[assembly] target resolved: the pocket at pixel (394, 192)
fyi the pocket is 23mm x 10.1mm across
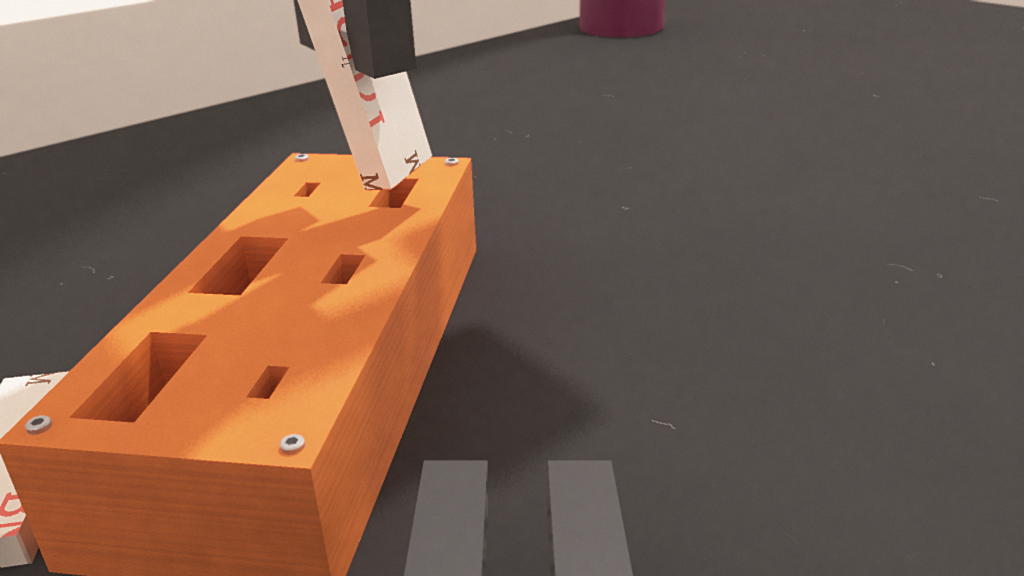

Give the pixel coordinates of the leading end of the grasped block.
(399,174)
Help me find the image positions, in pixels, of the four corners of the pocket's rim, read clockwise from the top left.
(388,177), (419,178), (400,208), (368,206)
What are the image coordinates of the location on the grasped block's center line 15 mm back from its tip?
(383,125)
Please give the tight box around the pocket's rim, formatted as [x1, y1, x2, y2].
[368, 177, 419, 208]
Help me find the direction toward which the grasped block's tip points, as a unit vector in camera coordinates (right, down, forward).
[0.24, 0.86, 0.45]
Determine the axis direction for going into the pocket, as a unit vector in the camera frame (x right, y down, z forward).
[0.03, 0.87, 0.49]
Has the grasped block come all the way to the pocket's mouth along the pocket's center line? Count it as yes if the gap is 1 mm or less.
No
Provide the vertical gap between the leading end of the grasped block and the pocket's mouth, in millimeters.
12.1
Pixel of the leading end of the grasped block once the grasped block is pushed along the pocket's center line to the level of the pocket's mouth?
(403,212)
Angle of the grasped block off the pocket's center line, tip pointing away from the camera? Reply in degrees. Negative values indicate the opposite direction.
-4
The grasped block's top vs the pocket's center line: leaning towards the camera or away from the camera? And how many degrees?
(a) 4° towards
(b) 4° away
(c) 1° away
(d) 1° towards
b
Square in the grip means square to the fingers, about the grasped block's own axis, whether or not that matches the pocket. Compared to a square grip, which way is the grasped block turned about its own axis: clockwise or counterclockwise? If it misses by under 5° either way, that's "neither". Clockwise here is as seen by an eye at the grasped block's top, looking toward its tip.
Counterclockwise
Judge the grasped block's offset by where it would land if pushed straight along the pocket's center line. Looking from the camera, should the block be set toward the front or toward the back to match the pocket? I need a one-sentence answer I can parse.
It should be set toward the back.
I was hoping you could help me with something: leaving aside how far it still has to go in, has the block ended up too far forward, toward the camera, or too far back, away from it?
forward
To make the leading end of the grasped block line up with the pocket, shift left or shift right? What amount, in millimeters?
2.1 mm left
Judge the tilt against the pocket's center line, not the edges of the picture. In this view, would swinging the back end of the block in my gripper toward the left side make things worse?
Yes
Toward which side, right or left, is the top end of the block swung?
left
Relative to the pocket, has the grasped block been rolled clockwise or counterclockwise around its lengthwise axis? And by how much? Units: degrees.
18° clockwise
